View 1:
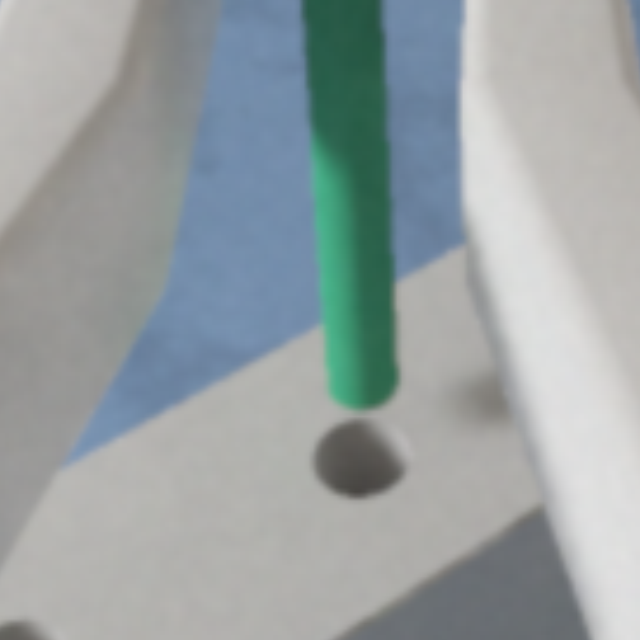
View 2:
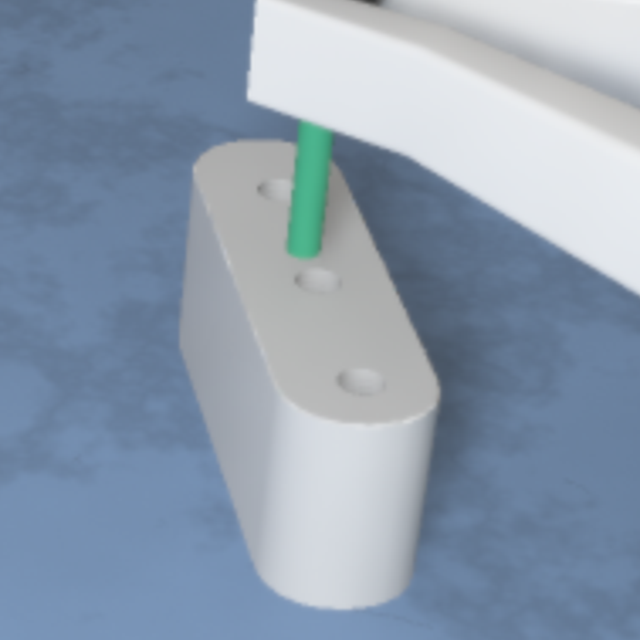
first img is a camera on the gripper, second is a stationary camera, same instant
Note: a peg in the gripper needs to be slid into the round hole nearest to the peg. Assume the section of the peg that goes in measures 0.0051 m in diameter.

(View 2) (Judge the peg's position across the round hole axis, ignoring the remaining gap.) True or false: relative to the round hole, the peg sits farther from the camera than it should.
True
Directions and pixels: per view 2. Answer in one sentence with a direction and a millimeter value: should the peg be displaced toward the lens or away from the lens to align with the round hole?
It should be displaced 1 mm toward the lens.
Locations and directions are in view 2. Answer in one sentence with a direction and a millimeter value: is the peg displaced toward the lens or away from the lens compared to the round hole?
It is displaced 1 mm away from the lens.
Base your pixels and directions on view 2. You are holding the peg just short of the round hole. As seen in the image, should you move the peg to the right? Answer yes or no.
Yes
